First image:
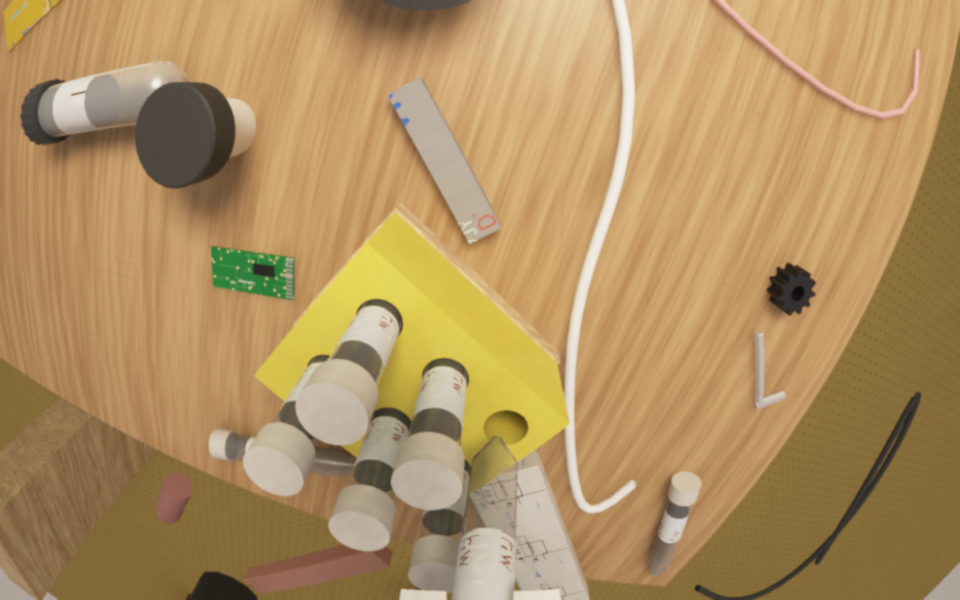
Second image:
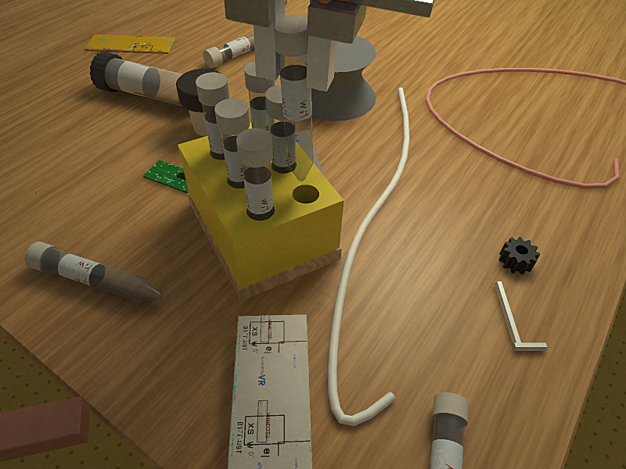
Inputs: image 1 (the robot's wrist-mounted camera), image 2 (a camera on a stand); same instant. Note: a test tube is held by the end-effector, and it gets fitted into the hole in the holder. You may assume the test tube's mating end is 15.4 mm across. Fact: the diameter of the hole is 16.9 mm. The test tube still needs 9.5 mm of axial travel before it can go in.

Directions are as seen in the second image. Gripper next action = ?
Tilt the test tube's tail end 2.6° to the right, pivoting on its tip. Shift the test tube 2.8 mm to the right and 3.0 mm nearer to the camera. Then push it straight in.
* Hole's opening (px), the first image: (506,428)
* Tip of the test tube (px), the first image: (496,439)
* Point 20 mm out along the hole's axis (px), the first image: (506,463)
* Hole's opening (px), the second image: (305,193)
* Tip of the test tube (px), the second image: (301,179)
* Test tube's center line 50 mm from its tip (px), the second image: (297,109)
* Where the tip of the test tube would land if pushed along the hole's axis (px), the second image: (301,190)
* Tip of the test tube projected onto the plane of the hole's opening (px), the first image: (496,423)

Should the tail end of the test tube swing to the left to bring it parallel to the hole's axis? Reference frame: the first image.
No

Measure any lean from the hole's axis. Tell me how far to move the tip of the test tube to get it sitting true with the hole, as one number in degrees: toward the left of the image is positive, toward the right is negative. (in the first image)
2.7°

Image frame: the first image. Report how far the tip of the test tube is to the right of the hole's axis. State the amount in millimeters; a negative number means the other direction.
-3.5
